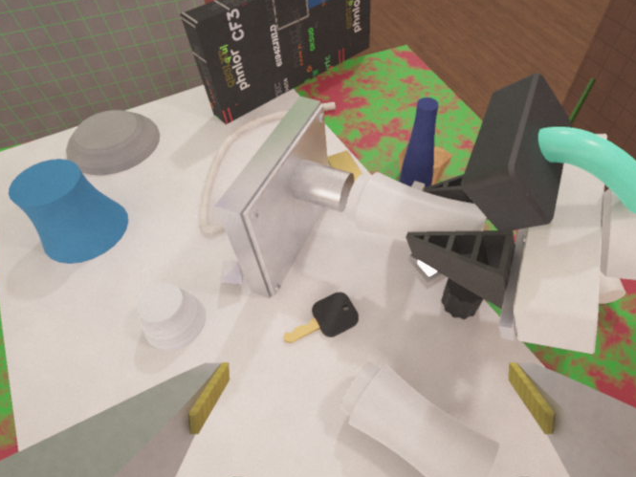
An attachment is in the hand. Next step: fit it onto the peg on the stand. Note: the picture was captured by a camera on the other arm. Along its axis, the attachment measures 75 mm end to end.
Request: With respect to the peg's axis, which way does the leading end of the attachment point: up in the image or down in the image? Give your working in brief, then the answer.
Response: Leading end at (356, 197)
50 mm back along its center line: (435, 223)
If it were straight, that would be at (437, 221)
The difference has a component of 2.5 px down in the image
At about 1.75 px/mm, that's 2.5 / 1.75 = 1.4 mm
Its back end leans asin(1.4 / 50) = 2° that way, so its leading end points up in the image
Answer: Up
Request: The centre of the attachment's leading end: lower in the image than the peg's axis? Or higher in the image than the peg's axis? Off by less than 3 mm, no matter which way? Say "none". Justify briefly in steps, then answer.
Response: Leading end at (356, 197), peg at (346, 192)
Gap along the axis ≈ 8.1 mm
Pushed straight on, it lands at (343, 194)
Its miss has a component of 2.2 px down in the image
Scale that way ≈ 1.64 px/mm
Offset = 2.2 / 1.64 = 1.3 mm
Answer: none
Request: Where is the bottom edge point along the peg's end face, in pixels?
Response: (341, 212)
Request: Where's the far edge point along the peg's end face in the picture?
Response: (351, 194)
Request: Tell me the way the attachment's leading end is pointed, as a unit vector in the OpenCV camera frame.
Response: [-0.91, -0.32, 0.28]
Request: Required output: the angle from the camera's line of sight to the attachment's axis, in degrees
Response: 72 degrees
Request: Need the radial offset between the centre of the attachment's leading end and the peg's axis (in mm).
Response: 5.7 mm
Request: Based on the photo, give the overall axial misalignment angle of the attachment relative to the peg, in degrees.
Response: 4 degrees
